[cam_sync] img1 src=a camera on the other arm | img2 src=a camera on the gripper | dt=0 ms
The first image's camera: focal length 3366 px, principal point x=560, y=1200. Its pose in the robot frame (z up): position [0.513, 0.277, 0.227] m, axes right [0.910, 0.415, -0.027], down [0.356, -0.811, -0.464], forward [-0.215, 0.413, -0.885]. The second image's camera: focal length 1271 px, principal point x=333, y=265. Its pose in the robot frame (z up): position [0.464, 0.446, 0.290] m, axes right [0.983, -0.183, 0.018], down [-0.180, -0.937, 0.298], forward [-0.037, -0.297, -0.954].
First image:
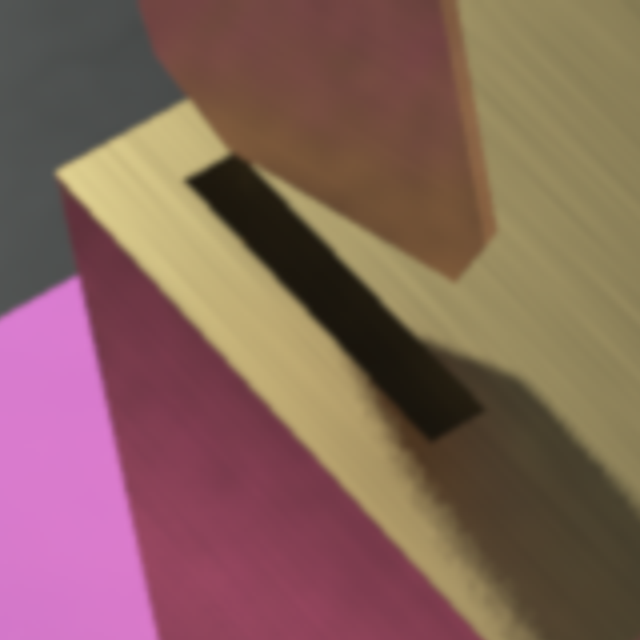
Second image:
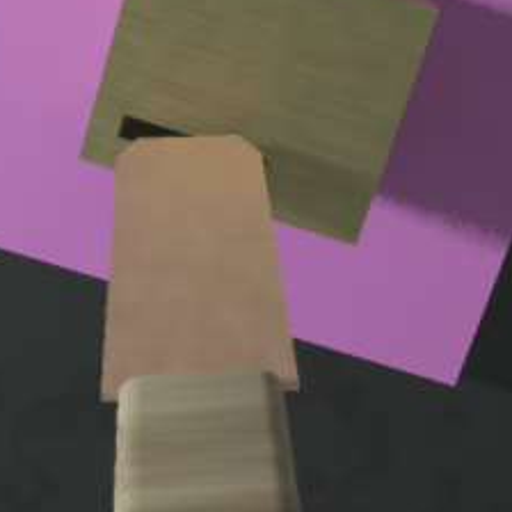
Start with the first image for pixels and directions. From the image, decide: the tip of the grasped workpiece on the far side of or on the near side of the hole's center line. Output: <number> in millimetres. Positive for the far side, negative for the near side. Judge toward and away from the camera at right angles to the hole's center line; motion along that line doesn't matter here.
2.6
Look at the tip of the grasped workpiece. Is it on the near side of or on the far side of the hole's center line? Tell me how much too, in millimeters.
2.6 mm to the far side
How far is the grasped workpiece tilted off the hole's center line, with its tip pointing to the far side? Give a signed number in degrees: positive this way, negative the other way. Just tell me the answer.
14
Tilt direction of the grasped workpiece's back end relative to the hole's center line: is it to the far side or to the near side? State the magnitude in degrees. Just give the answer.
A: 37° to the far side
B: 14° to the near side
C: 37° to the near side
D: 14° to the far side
B
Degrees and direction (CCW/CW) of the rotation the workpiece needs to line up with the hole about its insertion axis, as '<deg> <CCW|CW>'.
18 CW
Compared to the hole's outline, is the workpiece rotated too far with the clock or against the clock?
against
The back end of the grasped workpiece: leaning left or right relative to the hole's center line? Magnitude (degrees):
4° left
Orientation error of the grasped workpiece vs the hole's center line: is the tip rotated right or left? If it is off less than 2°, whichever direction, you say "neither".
Right
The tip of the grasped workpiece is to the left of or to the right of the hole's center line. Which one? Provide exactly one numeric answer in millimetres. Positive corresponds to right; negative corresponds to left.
1.3
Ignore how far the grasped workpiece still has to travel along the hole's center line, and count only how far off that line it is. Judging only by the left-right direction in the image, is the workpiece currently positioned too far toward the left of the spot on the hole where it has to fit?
No
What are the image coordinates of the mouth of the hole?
x=331, y=292
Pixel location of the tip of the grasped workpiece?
x=342, y=211
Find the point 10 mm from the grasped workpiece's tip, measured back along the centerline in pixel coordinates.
x=319, y=123
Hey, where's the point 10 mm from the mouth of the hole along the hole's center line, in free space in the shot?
x=316, y=174
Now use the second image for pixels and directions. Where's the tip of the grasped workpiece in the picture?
x=188, y=138
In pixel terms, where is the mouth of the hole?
x=195, y=149
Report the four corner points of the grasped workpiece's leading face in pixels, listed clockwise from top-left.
x=138, y=138, x=237, y=135, x=237, y=138, x=138, y=141
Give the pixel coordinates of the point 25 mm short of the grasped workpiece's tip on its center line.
x=191, y=205
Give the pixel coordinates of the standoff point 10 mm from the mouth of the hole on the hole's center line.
x=190, y=161
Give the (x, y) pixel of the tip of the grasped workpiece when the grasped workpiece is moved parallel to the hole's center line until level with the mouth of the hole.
x=190, y=133
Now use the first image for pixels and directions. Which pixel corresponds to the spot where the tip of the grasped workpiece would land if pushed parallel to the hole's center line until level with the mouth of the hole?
x=348, y=258
